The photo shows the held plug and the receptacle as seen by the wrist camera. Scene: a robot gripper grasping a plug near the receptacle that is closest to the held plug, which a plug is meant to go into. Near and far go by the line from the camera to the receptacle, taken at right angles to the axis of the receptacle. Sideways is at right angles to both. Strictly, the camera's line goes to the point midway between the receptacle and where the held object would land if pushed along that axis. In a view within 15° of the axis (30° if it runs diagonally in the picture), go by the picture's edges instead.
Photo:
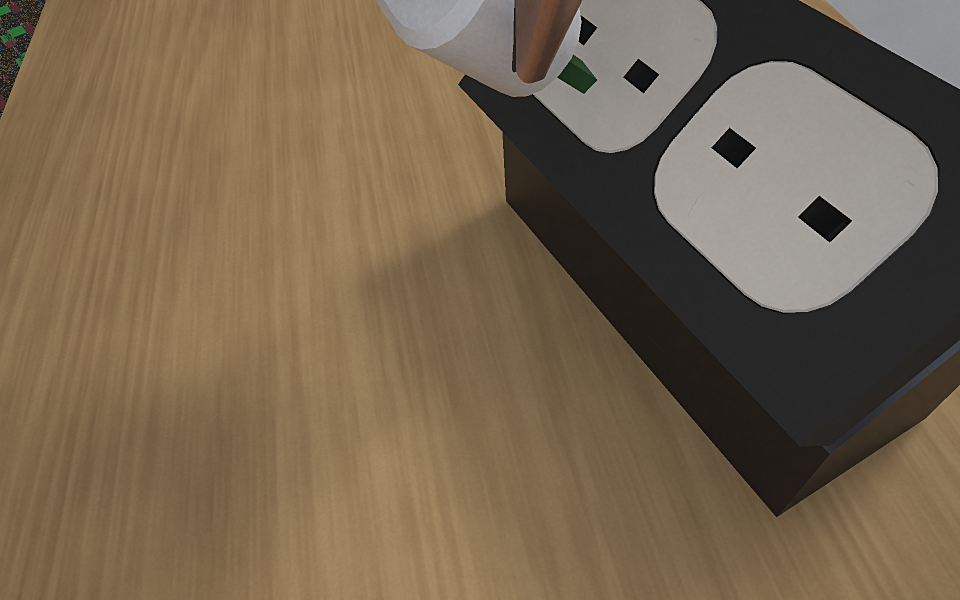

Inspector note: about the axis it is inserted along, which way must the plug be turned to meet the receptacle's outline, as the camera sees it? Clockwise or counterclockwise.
counterclockwise
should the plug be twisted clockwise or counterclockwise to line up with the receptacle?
counterclockwise
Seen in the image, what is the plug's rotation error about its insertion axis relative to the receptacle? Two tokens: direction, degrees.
clockwise 10
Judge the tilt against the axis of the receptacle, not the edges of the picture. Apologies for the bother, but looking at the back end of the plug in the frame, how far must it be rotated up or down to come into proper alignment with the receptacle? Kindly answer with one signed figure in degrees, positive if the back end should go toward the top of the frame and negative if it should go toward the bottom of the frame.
+3°
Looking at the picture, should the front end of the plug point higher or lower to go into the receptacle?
lower
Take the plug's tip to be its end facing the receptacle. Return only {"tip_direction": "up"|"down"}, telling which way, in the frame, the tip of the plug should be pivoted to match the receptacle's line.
{"tip_direction": "down"}
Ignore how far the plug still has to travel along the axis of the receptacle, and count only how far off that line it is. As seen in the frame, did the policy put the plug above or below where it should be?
Below
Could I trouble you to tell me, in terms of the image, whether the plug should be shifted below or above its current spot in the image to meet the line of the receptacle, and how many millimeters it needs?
Above, 5.9 mm
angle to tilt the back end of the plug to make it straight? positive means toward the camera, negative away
-7°
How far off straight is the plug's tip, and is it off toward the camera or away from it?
7°, away from the camera
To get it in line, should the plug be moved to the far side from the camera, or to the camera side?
To the camera side, 7.0 mm.
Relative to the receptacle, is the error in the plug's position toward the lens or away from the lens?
Away from the lens
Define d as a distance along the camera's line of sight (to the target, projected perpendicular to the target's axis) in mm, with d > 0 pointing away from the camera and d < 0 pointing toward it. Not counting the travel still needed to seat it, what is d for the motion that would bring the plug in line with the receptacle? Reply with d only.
-7.0
